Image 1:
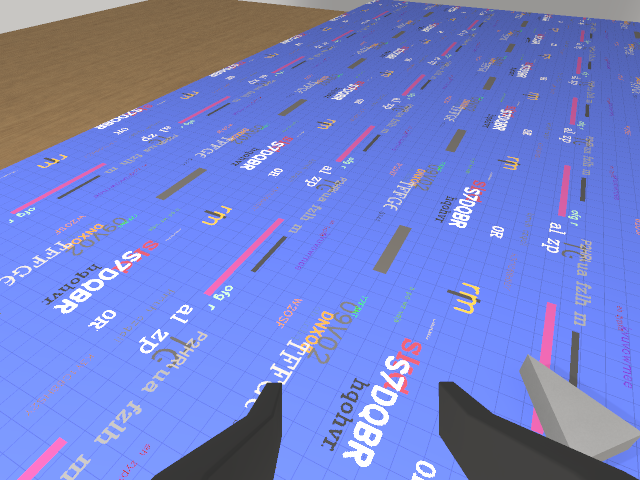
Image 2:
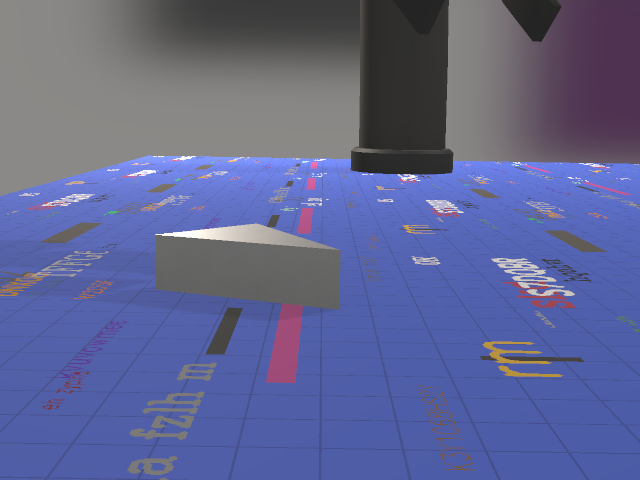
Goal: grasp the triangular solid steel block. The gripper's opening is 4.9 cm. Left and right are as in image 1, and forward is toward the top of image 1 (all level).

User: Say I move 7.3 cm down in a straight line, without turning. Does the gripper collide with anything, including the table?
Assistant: No
